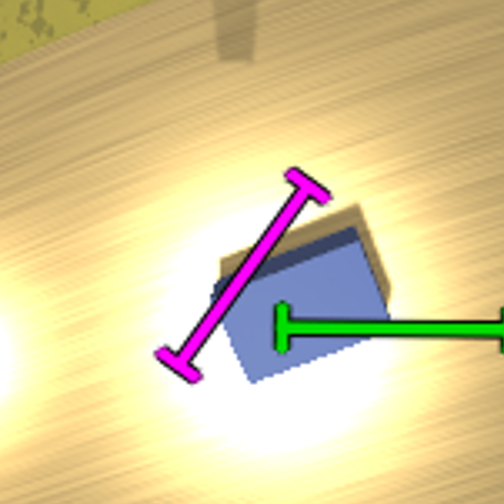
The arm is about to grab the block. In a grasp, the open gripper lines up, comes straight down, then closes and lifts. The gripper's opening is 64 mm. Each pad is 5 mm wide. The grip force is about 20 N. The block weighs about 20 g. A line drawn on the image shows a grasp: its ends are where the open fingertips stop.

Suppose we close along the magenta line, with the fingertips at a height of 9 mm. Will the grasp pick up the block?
No.
